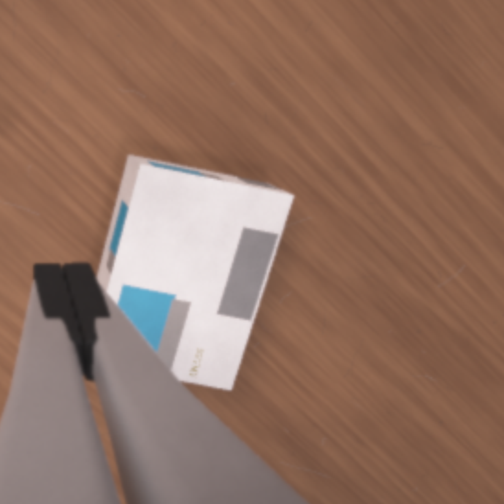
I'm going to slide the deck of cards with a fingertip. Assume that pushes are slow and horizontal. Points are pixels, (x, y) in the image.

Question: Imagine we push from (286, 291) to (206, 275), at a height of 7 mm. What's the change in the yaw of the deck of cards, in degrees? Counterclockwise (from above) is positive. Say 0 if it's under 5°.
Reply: 0
